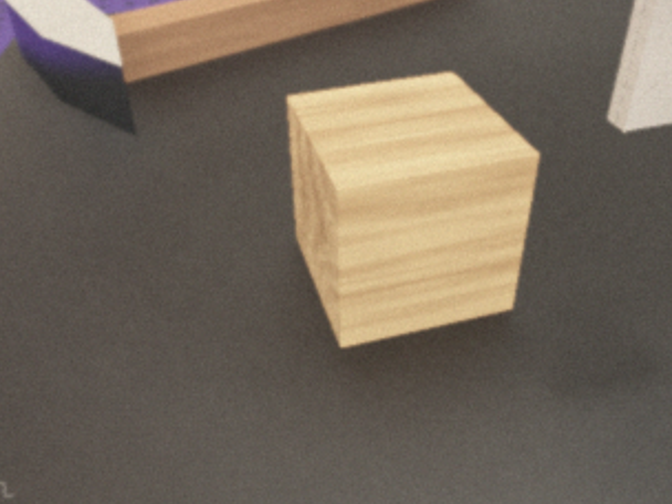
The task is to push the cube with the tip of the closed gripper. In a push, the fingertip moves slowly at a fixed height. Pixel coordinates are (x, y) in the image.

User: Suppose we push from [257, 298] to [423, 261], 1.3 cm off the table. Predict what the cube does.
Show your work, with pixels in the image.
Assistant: In the image, it goes mostly right.
The center of mass is at [399, 202]. Projected to the push's height, it's at [398, 233].
The push's line passes below the center of mass.
Pushing right, below the center of mass, turns it counterclockwise.
Answer: It slides, and turns counterclockwise by about 30° (seen from above).
